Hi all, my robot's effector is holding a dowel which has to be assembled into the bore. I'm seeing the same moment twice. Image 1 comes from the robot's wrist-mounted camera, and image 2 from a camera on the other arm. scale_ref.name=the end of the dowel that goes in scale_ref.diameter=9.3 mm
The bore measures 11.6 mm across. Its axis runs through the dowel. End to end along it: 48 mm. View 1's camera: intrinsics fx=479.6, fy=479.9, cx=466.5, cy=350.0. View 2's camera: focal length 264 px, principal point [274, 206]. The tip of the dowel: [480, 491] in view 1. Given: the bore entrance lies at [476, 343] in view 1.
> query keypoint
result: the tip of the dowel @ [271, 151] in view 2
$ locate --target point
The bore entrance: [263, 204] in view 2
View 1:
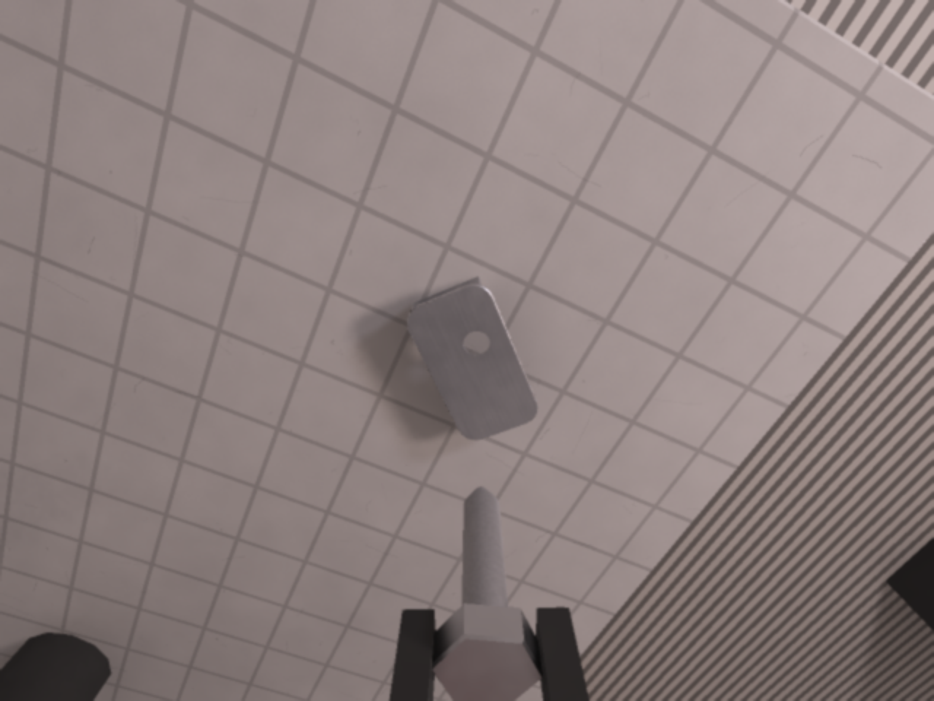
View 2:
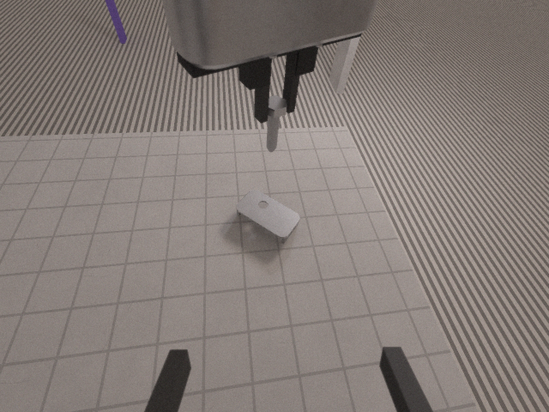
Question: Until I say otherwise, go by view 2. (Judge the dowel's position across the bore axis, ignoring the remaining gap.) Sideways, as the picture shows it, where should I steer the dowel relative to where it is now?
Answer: Further left
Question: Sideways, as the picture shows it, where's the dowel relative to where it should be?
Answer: Too far right
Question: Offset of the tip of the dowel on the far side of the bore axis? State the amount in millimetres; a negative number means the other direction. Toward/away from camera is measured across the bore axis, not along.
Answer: -5.5
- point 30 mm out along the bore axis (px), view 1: [477, 373]
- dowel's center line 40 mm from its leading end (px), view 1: [485, 630]
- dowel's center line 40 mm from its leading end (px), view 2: [274, 111]
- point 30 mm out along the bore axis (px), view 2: [264, 188]
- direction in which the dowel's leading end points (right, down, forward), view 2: [-0.07, 0.59, 0.80]
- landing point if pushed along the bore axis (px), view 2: [266, 208]
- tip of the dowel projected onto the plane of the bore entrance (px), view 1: [476, 358]
